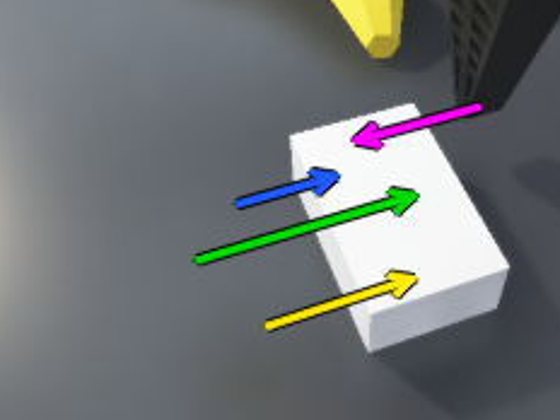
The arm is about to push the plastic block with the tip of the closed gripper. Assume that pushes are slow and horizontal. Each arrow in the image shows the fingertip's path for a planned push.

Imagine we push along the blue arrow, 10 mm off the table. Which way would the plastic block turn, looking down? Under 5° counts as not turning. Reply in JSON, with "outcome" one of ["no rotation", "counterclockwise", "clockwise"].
{"outcome": "clockwise"}
